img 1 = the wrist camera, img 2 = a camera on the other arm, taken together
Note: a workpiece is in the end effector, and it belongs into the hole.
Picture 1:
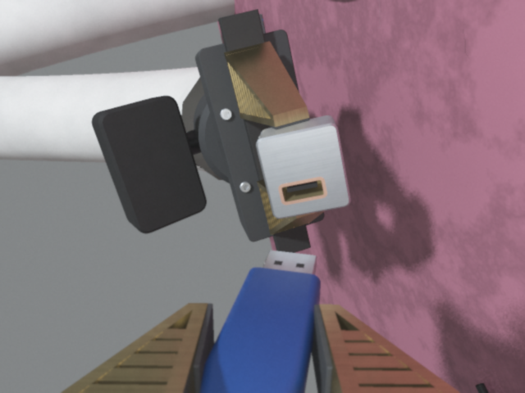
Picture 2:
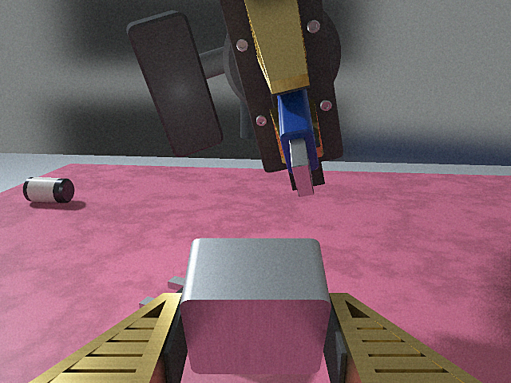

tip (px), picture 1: (292, 260)
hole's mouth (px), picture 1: (302, 191)
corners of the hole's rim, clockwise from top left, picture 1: (281, 187), (321, 179), (324, 194), (284, 202)
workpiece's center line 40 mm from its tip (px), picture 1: (253, 385)
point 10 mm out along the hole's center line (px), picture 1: (302, 202)
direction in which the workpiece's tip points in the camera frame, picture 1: [0.23, -0.37, 0.90]
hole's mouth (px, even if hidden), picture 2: (279, 272)
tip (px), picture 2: (303, 181)
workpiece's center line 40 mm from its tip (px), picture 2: (294, 101)
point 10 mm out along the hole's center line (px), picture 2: (277, 240)
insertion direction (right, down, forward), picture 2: [0.00, 0.60, -0.80]
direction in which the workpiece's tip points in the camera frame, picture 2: [-0.01, 0.71, -0.71]
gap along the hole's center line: 28.8 mm
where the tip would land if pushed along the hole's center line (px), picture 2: (316, 259)
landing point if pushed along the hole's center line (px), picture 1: (294, 216)
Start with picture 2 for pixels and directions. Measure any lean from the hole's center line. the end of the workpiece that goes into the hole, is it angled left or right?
left
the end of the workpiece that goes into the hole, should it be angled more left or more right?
right
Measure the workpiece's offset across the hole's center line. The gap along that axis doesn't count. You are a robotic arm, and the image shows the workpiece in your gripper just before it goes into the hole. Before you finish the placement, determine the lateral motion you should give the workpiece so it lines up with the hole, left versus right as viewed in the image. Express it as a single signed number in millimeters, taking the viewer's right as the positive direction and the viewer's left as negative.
-8.3 mm
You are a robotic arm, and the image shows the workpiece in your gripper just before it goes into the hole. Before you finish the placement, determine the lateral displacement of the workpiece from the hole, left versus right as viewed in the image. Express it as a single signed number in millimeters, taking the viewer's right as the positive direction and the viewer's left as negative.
+8.3 mm
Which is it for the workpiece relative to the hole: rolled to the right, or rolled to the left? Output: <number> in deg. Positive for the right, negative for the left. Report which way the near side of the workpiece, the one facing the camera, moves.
-14
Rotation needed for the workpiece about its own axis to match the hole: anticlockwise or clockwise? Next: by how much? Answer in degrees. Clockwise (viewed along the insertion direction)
anticlockwise, 14°
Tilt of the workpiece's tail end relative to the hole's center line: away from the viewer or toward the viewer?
toward
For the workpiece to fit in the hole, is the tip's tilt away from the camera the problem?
Yes
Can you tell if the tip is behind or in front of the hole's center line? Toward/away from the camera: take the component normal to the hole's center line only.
in front
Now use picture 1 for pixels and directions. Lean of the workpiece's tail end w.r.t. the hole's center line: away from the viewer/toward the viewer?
away
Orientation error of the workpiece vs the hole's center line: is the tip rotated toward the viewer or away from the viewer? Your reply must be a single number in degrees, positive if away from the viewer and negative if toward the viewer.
-2
